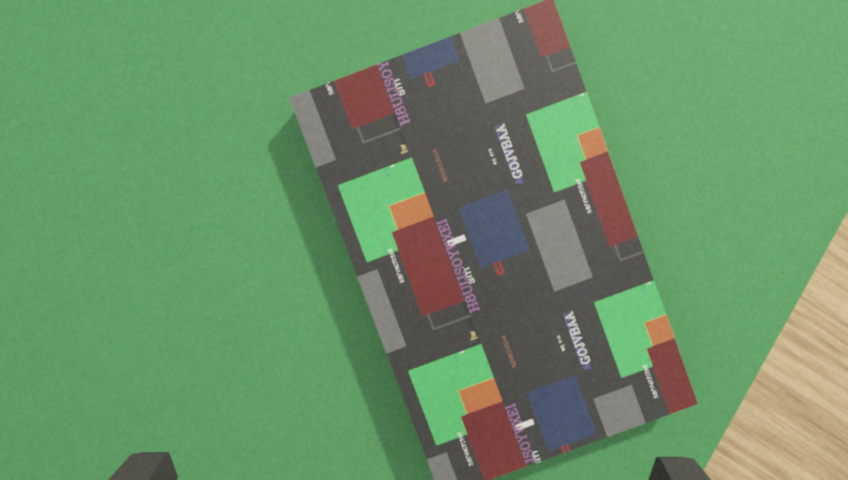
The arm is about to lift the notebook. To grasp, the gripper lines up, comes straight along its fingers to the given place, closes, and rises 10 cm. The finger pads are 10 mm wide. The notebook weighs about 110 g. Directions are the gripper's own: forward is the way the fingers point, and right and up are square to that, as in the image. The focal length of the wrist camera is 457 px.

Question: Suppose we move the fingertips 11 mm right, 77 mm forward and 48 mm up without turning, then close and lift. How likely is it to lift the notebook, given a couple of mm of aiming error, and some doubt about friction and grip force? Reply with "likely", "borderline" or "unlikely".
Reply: borderline
